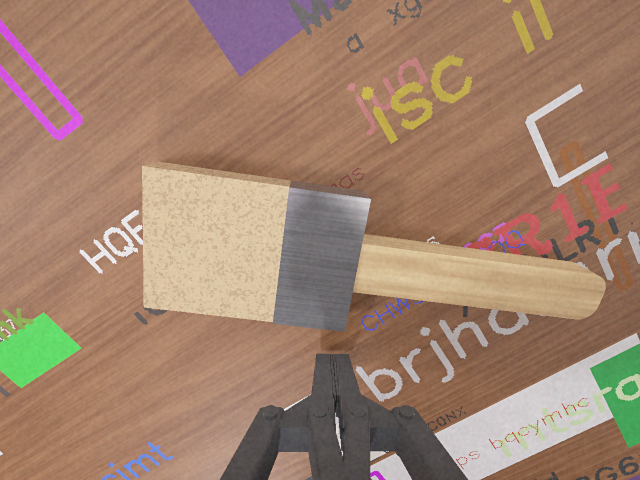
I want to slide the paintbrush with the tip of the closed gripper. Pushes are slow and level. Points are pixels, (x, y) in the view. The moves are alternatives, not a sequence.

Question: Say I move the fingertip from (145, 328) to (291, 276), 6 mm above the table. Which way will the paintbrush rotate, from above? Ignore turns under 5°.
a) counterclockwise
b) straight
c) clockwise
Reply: c

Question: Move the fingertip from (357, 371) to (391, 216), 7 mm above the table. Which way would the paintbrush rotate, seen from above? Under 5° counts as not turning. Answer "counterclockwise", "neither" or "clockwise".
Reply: counterclockwise

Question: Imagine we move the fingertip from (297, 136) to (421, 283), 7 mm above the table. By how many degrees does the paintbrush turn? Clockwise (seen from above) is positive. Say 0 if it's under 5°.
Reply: 19
